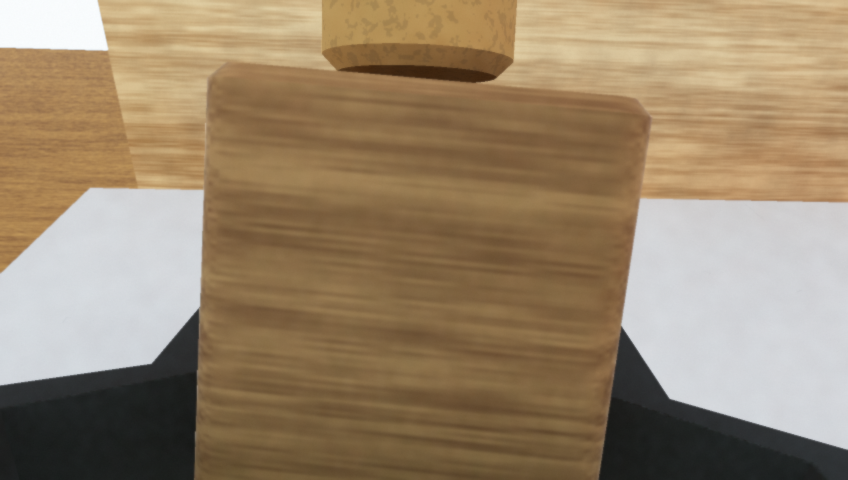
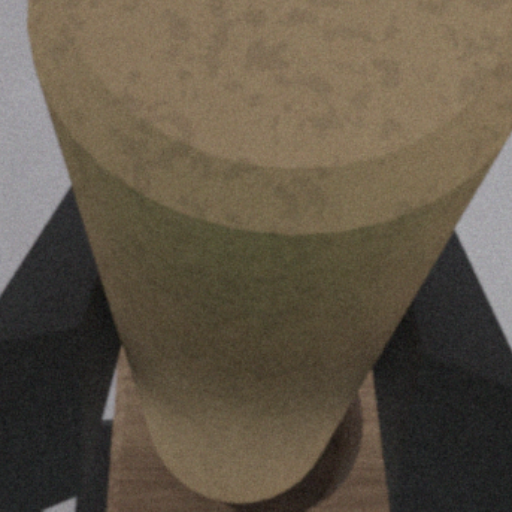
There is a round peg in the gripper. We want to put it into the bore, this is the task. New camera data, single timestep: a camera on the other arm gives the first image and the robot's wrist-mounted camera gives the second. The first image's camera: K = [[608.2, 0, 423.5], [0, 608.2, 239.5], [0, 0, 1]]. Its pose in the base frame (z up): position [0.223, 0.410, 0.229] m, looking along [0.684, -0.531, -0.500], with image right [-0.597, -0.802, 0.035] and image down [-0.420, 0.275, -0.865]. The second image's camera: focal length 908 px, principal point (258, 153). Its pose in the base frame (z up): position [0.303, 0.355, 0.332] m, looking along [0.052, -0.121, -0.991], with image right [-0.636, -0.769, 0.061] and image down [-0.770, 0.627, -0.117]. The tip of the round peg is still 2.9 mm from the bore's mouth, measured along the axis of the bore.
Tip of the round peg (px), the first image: (417, 75)
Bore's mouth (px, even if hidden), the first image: (449, 101)
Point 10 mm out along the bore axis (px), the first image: (457, 19)
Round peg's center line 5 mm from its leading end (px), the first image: (418, 34)
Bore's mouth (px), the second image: (270, 416)
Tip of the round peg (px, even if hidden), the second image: (239, 408)
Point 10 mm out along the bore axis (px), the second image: (279, 400)
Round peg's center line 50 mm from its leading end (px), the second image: (254, 277)
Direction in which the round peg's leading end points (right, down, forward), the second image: [-0.04, 0.47, 0.88]
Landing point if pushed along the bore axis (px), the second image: (237, 412)
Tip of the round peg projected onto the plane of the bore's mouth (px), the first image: (415, 98)

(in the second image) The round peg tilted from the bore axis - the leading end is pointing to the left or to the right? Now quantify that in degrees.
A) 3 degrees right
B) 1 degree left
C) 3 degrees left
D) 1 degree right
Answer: A

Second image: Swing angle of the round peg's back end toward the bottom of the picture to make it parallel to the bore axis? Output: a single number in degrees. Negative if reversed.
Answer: 0

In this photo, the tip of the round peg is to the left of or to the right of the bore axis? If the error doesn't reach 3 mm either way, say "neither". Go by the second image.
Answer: Left

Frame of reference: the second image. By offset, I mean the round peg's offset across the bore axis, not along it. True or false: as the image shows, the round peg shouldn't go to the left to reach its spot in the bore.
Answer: True

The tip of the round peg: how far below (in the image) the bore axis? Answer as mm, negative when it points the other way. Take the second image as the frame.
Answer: -0.4
